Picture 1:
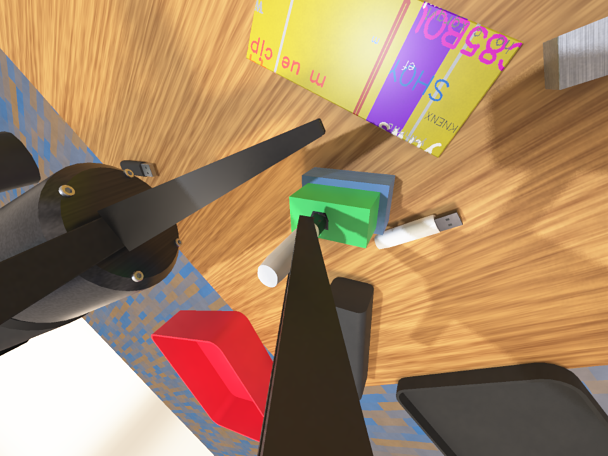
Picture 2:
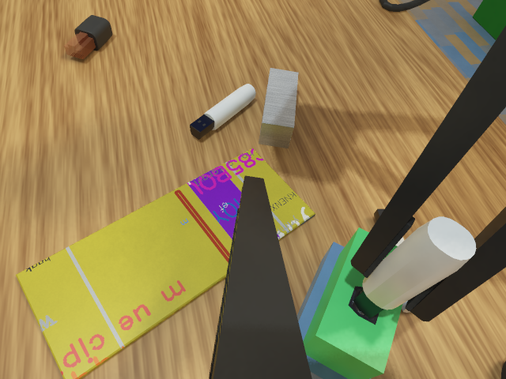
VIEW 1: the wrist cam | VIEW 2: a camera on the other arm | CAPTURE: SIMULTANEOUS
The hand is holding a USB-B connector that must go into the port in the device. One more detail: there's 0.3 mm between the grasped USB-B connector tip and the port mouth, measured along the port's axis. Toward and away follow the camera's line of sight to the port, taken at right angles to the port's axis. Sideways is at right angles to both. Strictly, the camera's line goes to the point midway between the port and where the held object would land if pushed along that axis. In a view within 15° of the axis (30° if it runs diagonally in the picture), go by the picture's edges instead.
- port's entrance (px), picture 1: (319, 220)
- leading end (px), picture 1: (319, 220)
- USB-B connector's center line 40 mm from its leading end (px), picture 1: (280, 262)
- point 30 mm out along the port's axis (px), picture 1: (292, 248)
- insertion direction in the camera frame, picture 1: [0.44, -0.45, 0.78]
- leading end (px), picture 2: (366, 301)
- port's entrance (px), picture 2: (365, 302)
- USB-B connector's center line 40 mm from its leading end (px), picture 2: (429, 254)
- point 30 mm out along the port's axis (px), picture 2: (407, 268)
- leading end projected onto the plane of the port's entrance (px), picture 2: (365, 302)
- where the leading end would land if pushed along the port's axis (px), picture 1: (319, 220)

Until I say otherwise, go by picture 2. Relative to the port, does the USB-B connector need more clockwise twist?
No.

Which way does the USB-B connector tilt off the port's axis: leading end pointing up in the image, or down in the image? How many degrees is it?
up, 1°

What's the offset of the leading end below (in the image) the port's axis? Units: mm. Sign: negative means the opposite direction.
0
